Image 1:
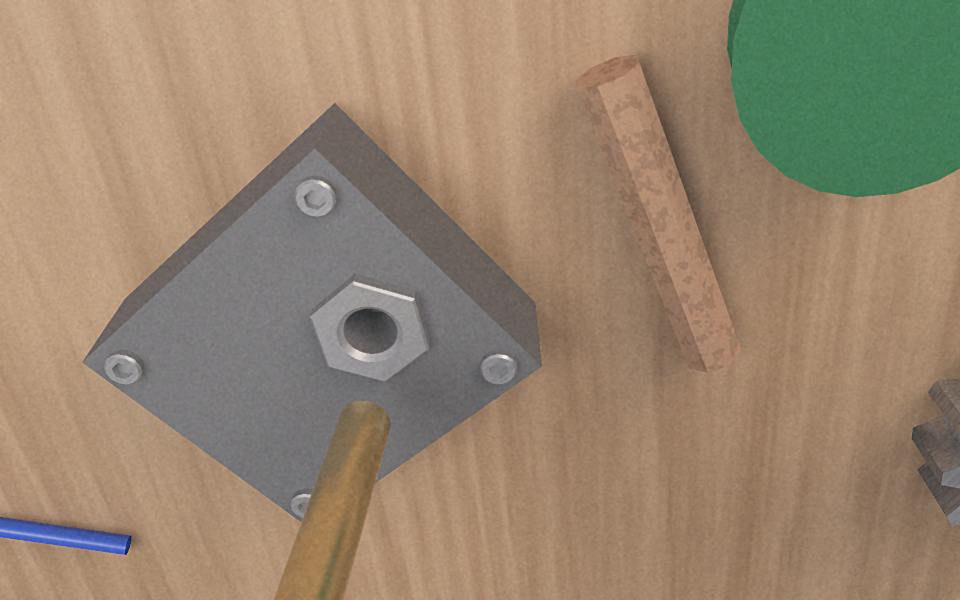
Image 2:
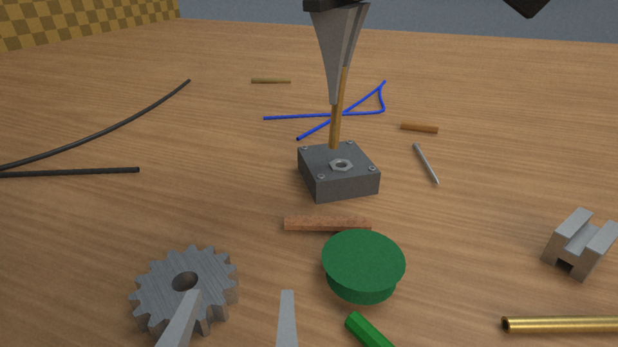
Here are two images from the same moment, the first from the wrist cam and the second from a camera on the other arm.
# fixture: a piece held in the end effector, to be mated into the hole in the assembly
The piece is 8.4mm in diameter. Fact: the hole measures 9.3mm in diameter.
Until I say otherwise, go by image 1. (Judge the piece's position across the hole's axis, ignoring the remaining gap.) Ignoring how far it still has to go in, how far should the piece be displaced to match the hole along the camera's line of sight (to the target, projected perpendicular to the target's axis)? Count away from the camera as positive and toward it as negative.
-7 mm
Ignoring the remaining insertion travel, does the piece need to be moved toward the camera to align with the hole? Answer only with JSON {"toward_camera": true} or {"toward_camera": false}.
{"toward_camera": true}
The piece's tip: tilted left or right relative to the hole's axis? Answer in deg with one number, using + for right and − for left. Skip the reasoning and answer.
5
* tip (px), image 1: (365, 422)
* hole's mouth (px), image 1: (369, 334)
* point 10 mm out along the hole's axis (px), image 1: (363, 369)
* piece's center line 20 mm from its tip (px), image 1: (337, 509)
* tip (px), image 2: (333, 147)
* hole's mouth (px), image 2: (340, 164)
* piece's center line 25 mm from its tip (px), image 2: (336, 117)
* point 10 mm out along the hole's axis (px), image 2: (341, 153)
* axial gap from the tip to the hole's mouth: 14 mm
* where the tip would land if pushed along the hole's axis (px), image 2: (332, 162)
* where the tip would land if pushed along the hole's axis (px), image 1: (374, 370)
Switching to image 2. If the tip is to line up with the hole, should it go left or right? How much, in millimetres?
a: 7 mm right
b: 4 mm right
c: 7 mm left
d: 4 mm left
a
